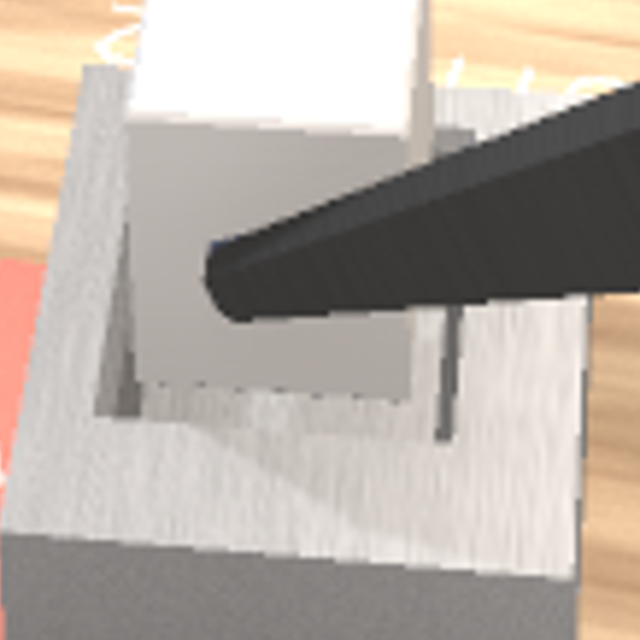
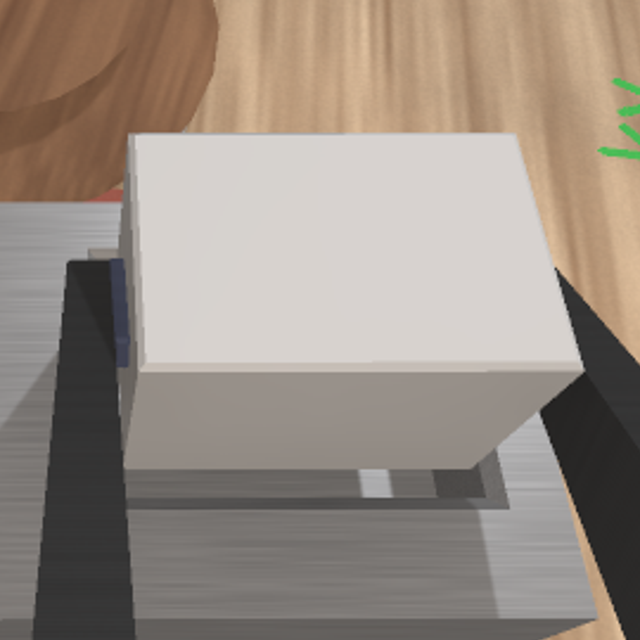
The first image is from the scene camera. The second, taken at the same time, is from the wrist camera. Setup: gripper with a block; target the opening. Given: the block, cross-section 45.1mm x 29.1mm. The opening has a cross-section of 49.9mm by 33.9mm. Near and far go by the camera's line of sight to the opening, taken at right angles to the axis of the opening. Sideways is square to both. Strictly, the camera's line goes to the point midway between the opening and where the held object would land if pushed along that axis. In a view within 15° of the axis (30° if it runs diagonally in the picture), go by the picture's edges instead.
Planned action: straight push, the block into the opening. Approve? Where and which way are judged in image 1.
Yes. It's lined up and straight, so guide it straight in.
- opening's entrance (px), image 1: (290, 268)
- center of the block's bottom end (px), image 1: (288, 261)
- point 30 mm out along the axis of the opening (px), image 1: (285, 48)
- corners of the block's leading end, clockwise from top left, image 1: (181, 131), (426, 147), (403, 401), (142, 381)
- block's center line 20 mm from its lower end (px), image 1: (285, 116)
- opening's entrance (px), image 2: (283, 369)
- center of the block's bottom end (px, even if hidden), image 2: (282, 364)
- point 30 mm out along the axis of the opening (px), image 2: (329, 273)
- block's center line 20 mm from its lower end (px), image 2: (311, 303)
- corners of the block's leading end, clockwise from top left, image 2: (121, 274), (421, 273), (461, 464), (127, 465)
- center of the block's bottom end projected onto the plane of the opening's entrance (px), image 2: (281, 367)
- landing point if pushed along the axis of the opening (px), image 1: (288, 269)
